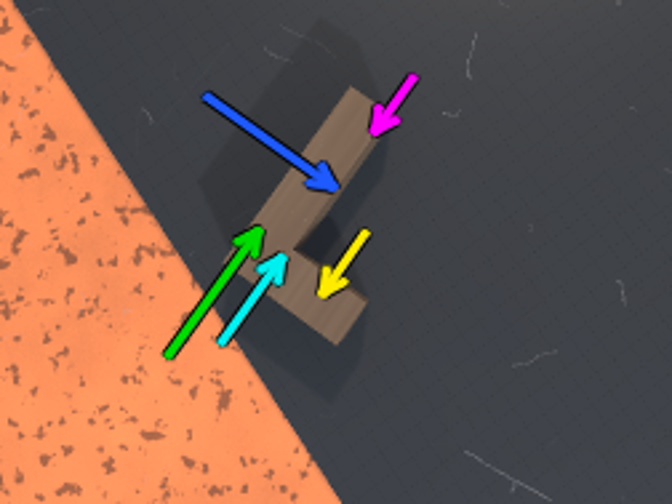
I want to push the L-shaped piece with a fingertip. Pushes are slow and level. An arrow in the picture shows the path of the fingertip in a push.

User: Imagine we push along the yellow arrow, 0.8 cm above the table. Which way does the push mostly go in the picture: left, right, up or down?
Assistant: down

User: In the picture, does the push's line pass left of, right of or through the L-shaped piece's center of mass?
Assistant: Right of it

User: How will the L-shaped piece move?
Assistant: It slides, and turns clockwise by about 15° (seen from above).
